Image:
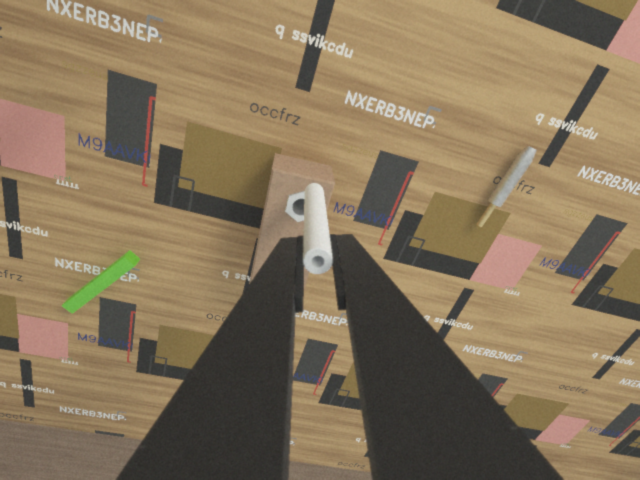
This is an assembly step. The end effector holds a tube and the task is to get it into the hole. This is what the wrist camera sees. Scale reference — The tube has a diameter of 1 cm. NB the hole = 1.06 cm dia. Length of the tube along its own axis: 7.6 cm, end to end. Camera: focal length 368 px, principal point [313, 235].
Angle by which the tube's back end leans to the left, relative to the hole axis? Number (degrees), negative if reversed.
1

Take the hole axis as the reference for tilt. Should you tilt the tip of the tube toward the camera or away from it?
toward

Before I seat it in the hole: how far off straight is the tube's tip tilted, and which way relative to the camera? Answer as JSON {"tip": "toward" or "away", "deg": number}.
{"tip": "away", "deg": 4}

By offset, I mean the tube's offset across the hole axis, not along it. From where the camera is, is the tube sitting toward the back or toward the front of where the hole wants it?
front

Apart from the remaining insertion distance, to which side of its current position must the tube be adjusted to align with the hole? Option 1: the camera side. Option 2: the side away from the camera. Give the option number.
2

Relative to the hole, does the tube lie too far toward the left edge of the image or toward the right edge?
It lies too far toward the right edge.

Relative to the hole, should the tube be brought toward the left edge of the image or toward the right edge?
It should be brought toward the left edge.
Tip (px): [314, 192]
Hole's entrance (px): [301, 207]
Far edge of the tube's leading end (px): [314, 201]
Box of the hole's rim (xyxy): [292, 198, 310, 215]
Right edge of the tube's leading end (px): [323, 191]
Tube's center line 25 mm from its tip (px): [314, 209]
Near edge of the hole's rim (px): [301, 198]
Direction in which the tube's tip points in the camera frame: [-0.01, -0.42, 0.91]
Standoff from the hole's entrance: 0.0106 m
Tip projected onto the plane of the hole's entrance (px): [313, 185]
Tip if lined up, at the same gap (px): [301, 215]
